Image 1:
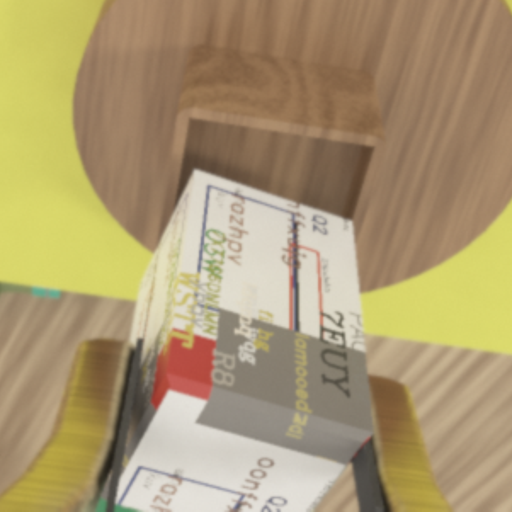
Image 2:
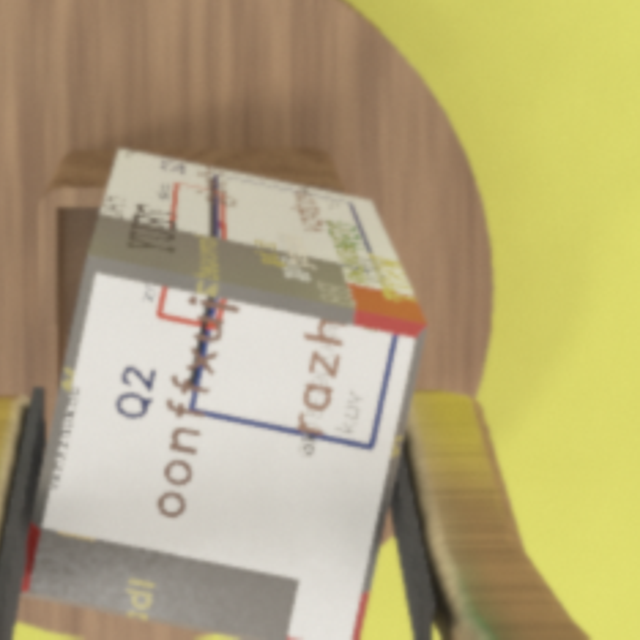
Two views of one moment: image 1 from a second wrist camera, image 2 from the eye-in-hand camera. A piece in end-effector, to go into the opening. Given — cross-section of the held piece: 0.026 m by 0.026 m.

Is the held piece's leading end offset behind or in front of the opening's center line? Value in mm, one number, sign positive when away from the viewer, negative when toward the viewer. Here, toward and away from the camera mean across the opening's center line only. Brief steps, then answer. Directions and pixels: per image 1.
Image 1: leading end at [243, 248], opening at [265, 203]
Image 2: leading end at [218, 297], opening at [195, 342]
Let g be the gap along the axis, d the offset away from image 1's camera, and s the offset to the right in image 1
s ≈ -3.3 mm
In image 1 it looks 7.3 mm out along the axis: 0.66 g + 0.75 d + 0.01 s = 7.3
In image 2 it looks -4.4 mm out along the axis: 0.34 g - 0.92 d + 0.16 s = -4.4
Solving: g = 4.5 mm, d = 5.9 mm
Final answer: 5.9
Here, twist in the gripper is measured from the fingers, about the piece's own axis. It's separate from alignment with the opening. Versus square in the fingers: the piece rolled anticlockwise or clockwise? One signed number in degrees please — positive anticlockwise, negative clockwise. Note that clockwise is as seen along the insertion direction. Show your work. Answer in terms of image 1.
Across its leading end, its midline runs from [172, 226] to [312, 270]
Square in the fingers, that would run from [169, 238] to [317, 259]
So it's rolled about 12° clockwise
Final answer: -12
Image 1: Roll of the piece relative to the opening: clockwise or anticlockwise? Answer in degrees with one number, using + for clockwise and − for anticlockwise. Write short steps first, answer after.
Across its leading end, its midline runs from [172, 226] to [312, 270]
Matched to the opening, that would run from [169, 238] to [317, 259]
So it's rolled about 12° clockwise
Final answer: 12
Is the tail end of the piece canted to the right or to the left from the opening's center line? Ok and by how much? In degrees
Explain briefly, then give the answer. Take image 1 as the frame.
Leading end at [243, 248]
30 mm back along its center line: [234, 416]
If it were straight, that would be at [234, 416]
The difference has a component of 0.0 px to the left
At about 7.69 px/mm, that's 0.0 / 7.69 = 0.0 mm
Its tail end leans asin(0.0 / 30) = 0° that way
Final answer: 0°
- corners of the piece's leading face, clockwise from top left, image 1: [199, 171], [343, 219], [283, 317], [148, 276]
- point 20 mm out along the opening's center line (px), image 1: [263, 299]
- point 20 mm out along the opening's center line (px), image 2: [193, 423]
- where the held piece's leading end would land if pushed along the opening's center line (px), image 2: [218, 283]
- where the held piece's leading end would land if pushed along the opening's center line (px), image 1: [244, 229]
